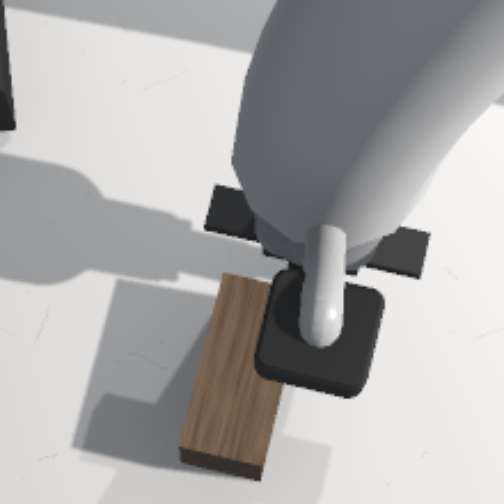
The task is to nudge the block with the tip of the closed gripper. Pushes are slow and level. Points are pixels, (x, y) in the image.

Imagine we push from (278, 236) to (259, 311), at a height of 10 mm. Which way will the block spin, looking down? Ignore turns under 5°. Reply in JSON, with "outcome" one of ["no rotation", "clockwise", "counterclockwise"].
{"outcome": "no rotation"}
